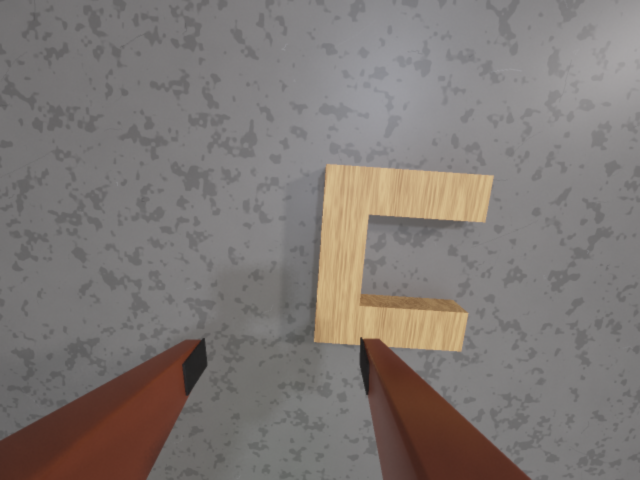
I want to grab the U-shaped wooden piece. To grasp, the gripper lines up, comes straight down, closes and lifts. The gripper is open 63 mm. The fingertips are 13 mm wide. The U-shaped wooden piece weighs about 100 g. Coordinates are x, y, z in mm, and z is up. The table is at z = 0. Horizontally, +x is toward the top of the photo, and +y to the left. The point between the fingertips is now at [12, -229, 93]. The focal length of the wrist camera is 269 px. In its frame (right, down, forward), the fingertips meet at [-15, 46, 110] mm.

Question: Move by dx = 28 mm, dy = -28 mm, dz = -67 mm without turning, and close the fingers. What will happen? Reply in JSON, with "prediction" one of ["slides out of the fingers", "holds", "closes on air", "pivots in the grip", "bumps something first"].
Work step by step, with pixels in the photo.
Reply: Open fingertips: [290, 248] and [390, 247]
Their height above the table: 25 mm
Way in: clear.
Between the pads: nothing. They close 3 mm short of it.
Answer: {"prediction": "closes on air"}

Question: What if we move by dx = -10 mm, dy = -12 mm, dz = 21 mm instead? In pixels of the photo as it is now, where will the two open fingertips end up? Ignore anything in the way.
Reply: [218, 414] and [403, 413]

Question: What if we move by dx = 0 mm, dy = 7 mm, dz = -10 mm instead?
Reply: [201, 338] and [341, 337]

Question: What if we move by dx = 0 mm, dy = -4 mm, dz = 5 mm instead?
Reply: [210, 358] and [370, 357]

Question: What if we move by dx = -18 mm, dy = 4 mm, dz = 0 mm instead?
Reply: [201, 389] and [350, 389]

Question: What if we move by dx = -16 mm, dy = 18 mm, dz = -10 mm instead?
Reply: [179, 370] and [316, 370]

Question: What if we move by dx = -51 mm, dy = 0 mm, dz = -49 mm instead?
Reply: [245, 379] and [346, 378]

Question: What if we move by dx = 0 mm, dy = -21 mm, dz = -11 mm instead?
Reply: [263, 337] and [402, 336]

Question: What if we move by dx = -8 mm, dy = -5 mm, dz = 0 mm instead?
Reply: [219, 368] and [371, 367]
